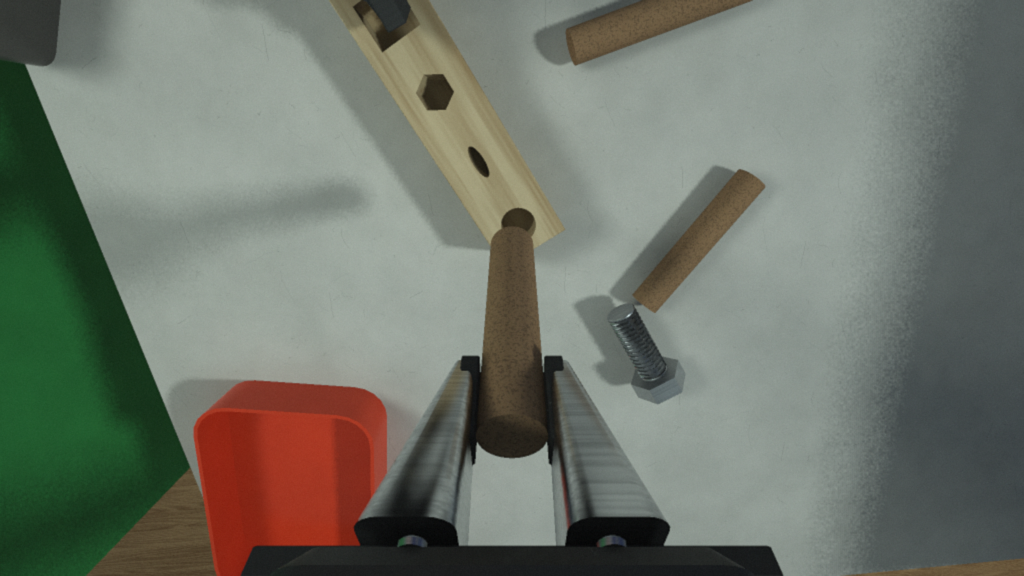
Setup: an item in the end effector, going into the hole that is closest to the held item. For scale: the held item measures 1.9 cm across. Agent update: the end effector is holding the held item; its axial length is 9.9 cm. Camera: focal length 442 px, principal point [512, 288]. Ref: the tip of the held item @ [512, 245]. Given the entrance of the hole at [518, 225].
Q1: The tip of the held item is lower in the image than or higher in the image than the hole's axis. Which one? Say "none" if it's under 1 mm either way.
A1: none
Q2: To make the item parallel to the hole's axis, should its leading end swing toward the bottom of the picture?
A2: Yes
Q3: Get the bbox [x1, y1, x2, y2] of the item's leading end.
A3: [490, 226, 533, 263]
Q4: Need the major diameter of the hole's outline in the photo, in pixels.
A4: 35
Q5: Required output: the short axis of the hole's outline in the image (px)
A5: 35
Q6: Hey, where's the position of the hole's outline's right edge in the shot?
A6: [536, 225]
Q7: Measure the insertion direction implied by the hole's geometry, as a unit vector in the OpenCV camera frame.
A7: [-0.02, -0.31, 0.95]
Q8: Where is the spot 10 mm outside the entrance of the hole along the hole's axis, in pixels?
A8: [519, 228]
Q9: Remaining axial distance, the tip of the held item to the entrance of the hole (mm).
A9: Unclear when looking along the axis: about 30 to 56 mm. A look from the side would help.
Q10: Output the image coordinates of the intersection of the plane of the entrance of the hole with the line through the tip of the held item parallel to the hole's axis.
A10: [510, 224]
